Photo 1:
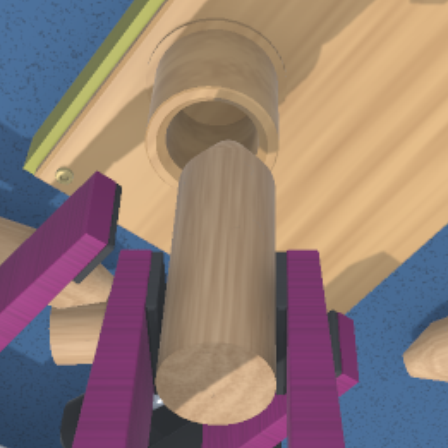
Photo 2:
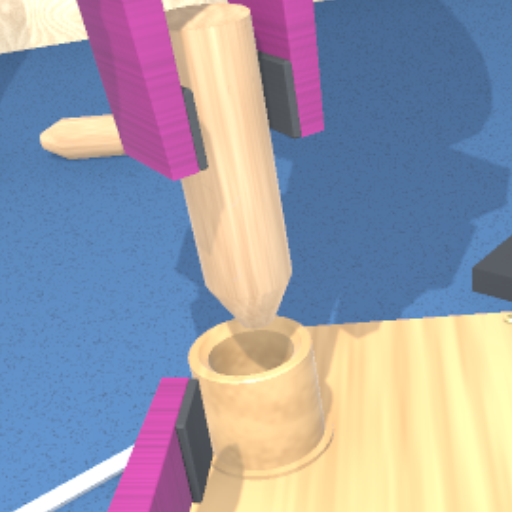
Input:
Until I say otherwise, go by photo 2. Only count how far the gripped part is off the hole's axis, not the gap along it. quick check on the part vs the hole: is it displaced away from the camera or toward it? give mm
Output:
away from the camera, 2.5 mm
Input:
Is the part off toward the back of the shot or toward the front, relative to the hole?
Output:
Toward the back
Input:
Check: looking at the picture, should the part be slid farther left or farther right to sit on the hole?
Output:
Farther left
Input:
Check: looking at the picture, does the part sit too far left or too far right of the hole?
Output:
Too far right
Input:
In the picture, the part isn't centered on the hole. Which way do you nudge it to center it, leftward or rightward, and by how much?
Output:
Leftward, 2.8 mm
